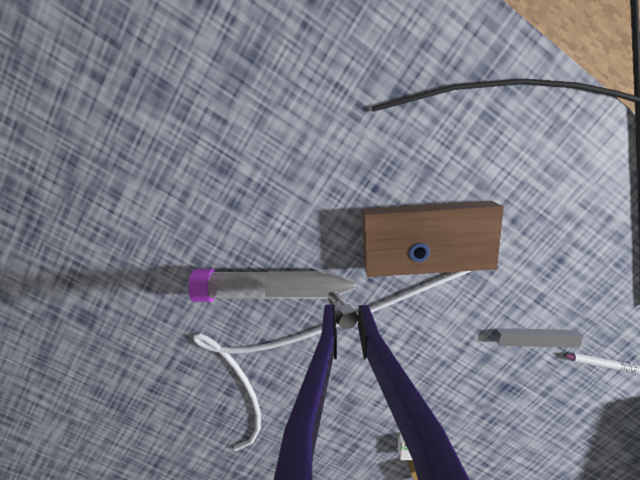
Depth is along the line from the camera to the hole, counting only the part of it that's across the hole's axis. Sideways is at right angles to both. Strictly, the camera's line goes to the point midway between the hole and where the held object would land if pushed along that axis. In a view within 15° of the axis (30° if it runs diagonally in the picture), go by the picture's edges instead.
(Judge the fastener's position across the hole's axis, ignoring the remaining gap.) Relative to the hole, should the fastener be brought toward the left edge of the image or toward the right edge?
It should be brought toward the right edge.

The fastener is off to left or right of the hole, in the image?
Left

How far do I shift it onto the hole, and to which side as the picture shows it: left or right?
66.7 mm to the right

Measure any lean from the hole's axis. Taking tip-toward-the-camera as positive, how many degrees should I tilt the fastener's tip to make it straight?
-9 degrees

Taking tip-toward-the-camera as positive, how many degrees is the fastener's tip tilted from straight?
9 degrees

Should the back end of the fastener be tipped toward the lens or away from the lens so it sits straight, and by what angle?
Toward the lens, 9°

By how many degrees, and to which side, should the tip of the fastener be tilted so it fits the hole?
15° to the right
